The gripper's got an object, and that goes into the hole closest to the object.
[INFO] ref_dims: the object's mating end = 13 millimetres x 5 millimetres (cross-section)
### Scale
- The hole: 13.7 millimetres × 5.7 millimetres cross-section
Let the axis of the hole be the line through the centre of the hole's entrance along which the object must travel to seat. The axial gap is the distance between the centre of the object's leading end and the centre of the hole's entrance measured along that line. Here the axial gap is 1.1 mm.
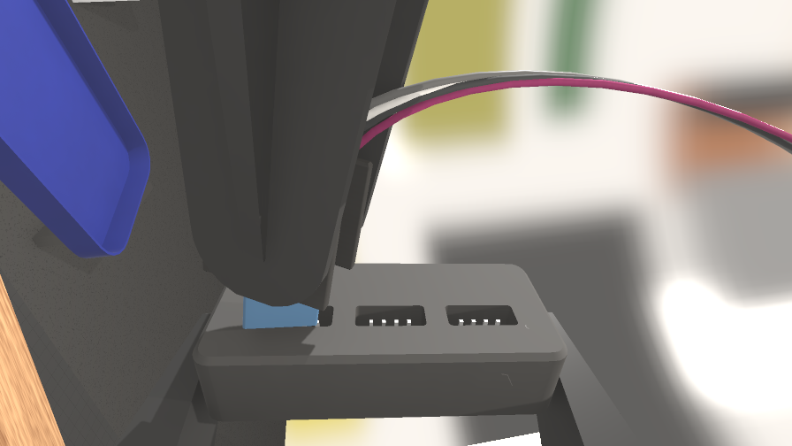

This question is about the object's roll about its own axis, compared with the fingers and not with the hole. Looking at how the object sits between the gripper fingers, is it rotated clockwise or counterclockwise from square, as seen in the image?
Counterclockwise
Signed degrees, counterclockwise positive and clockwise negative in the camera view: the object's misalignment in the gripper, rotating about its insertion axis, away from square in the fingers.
30.3°
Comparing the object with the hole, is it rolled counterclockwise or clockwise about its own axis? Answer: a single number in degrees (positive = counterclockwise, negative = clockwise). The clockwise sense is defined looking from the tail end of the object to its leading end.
12.3
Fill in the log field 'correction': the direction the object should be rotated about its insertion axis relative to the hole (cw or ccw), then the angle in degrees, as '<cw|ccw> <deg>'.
cw 12.3
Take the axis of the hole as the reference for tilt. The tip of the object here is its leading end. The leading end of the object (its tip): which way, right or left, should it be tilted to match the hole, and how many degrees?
Right, 8.6°
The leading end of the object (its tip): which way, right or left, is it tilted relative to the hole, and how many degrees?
Left, 8.6°
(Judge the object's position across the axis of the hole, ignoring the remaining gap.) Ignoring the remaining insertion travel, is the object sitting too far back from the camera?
No.
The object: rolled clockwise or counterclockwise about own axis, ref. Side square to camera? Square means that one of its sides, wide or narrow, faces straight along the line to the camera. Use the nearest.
counterclockwise
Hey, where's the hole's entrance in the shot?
[296, 315]
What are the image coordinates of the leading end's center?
[280, 318]
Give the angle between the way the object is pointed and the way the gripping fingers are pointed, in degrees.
0.0 degrees
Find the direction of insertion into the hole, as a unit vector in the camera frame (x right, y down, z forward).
[-0.05, 0.87, 0.49]
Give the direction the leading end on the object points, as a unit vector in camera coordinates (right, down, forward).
[-0.20, 0.86, 0.47]
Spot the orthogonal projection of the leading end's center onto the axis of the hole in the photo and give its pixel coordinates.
[296, 311]
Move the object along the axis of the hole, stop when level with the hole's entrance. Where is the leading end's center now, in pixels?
[281, 323]
